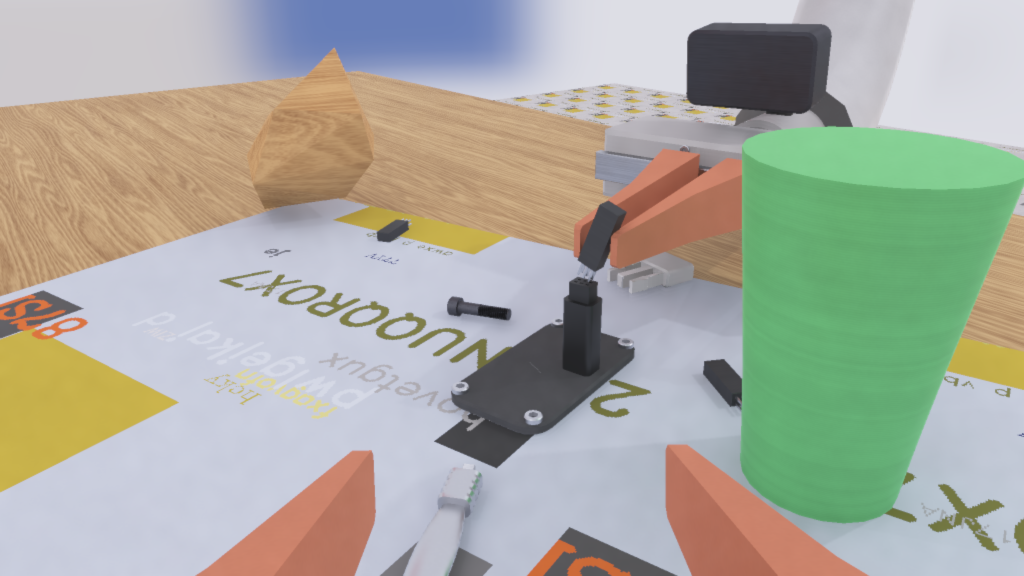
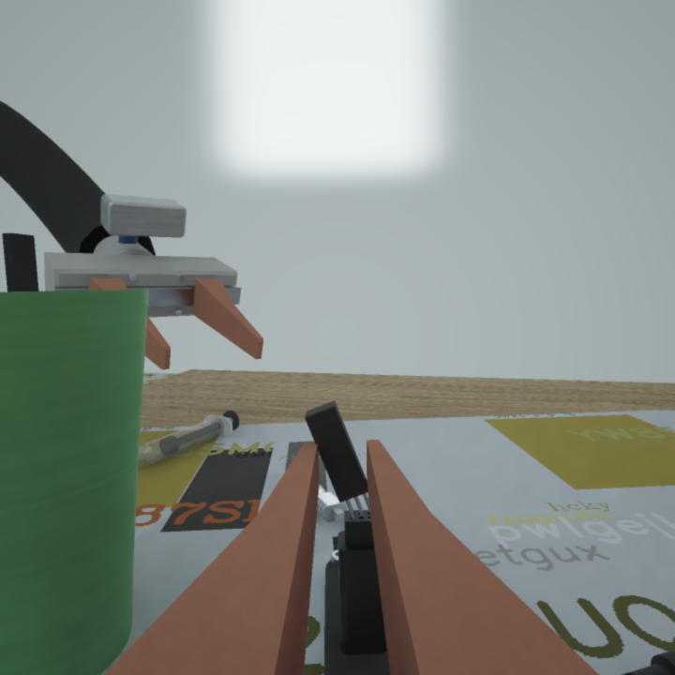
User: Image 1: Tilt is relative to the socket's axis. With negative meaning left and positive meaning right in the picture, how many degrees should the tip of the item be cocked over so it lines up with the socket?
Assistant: 17.4°

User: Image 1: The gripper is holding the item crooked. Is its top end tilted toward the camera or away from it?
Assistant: toward

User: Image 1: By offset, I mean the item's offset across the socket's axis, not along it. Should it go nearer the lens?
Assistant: Yes
